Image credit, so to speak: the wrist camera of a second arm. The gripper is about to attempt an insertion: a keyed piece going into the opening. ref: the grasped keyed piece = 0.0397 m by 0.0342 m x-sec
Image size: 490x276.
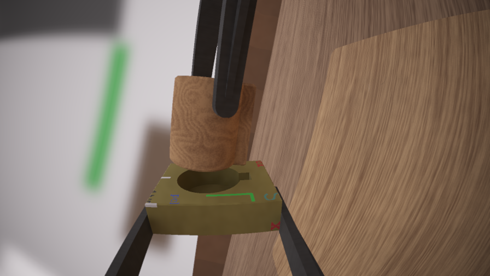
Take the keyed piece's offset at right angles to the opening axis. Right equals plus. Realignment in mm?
2.7 mm

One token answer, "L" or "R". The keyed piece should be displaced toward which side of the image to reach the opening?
R

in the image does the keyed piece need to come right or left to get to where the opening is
right

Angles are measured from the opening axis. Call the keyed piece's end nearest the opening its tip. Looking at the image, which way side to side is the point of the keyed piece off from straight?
Left

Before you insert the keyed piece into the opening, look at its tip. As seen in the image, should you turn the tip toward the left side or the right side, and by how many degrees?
The right side, 8.0 degrees

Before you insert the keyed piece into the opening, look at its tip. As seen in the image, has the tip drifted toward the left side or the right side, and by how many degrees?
The left side, 8.0 degrees
